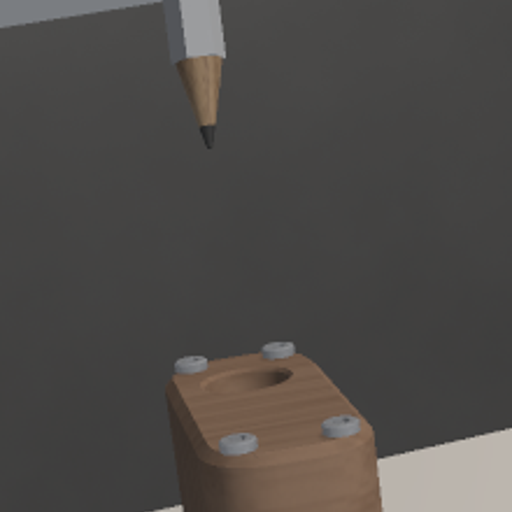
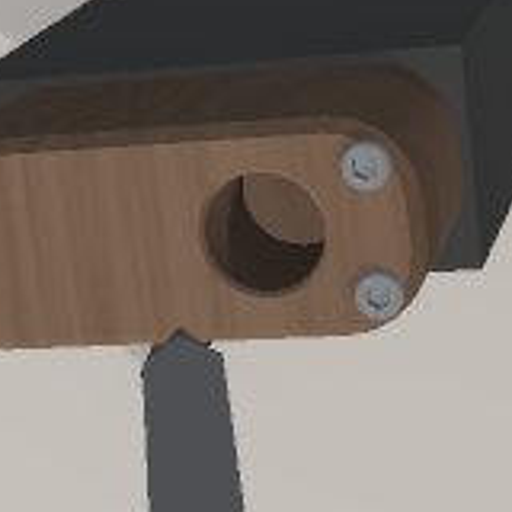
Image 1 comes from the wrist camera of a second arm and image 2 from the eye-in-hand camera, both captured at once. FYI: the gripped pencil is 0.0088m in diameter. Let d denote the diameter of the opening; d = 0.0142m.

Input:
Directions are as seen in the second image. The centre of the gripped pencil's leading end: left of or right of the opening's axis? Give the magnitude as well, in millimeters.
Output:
0.1 mm right

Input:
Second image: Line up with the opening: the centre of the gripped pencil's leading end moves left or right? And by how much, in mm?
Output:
0.1 mm left

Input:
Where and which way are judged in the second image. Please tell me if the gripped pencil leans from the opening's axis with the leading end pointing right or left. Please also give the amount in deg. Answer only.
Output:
16 degrees left

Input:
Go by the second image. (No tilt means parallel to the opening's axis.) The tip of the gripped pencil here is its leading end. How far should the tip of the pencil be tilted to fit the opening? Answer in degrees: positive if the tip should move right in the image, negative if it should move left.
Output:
+16°

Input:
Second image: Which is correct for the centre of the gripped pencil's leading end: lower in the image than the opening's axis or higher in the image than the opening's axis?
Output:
Higher

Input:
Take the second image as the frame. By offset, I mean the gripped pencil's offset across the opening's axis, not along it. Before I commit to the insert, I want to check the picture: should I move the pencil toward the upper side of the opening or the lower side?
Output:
Move it toward the lower side in the picture.
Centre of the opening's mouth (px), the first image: (246, 379)
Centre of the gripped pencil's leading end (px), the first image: (210, 148)
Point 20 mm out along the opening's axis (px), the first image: (230, 260)
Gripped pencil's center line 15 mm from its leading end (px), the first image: (197, 54)
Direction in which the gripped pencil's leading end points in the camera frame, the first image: [0.13, 0.99, 0.00]
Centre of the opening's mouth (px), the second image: (263, 233)
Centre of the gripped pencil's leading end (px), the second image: (180, 331)
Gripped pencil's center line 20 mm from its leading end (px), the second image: (187, 403)
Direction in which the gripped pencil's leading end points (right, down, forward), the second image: [0.00, -0.32, 0.95]
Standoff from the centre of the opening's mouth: 38.3 mm
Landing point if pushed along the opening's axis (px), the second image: (264, 226)
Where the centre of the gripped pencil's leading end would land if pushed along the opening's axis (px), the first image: (241, 379)

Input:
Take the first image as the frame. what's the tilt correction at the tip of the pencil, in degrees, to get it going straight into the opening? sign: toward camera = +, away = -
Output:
-16°

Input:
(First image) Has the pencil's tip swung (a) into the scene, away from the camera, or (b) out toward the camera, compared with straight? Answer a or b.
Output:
b
